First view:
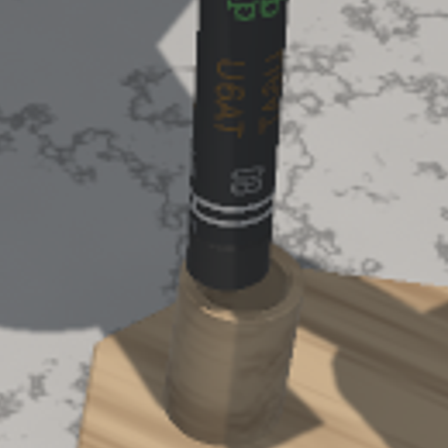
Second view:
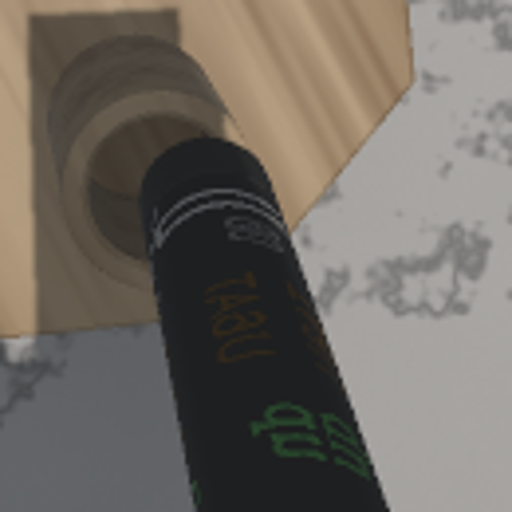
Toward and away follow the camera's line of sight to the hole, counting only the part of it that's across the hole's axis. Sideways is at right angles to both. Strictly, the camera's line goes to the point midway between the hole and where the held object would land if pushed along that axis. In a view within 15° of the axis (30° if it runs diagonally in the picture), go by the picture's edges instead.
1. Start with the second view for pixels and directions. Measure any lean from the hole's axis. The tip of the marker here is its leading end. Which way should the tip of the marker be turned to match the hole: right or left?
Left
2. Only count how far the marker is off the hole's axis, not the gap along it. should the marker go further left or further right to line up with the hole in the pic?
further left
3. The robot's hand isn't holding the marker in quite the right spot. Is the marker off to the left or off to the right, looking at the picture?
It's off to the right.
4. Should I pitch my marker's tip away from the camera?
Yes.
